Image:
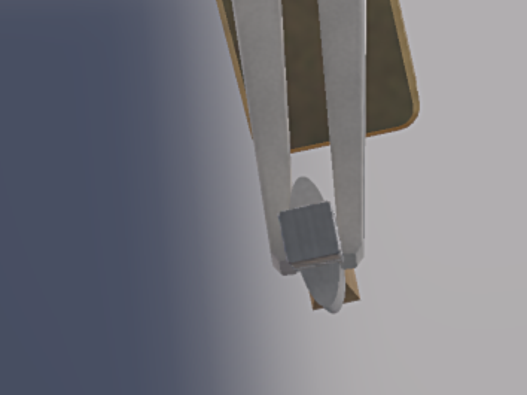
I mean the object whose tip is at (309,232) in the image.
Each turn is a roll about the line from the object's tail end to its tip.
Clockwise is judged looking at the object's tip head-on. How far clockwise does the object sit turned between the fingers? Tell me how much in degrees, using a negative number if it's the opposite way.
-6.6
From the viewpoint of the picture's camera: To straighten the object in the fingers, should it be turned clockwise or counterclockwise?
Clockwise
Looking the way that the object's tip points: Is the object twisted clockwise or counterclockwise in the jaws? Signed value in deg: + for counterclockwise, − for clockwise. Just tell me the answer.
-6.6
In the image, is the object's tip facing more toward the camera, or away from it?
Toward
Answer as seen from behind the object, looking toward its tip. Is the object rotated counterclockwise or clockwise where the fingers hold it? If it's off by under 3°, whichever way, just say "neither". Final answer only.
Clockwise
